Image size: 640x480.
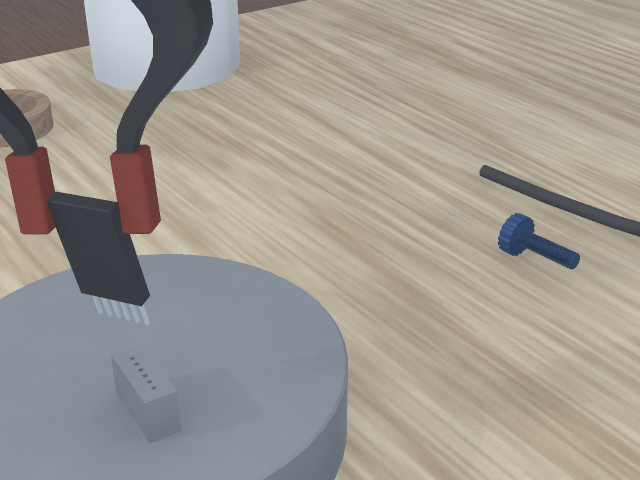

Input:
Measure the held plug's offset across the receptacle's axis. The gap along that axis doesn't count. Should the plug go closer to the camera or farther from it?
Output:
Closer
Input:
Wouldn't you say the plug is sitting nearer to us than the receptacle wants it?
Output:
No
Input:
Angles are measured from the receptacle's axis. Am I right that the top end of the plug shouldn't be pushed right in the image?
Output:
No
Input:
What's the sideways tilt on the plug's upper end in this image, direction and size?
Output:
Left, 9°
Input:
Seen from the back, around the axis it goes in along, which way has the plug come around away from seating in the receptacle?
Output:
Counterclockwise
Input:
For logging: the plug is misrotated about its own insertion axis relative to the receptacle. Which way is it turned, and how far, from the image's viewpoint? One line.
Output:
counterclockwise 34 degrees
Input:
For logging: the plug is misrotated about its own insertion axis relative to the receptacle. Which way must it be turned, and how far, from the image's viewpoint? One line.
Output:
clockwise 34 degrees
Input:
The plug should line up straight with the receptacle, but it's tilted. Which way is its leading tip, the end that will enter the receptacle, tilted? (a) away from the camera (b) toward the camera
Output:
a
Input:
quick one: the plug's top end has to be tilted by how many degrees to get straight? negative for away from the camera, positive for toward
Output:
-6°
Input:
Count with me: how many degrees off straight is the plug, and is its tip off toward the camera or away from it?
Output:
6 degrees, away from the camera.
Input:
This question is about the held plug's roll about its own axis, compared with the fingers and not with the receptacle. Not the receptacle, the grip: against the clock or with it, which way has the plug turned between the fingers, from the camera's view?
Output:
with
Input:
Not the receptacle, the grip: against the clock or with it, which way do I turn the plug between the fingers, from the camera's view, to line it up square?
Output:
against
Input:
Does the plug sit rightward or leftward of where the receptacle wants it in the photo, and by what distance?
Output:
Leftward, 2.7 mm
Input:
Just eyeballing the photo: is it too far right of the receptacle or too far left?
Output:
It's too far left.
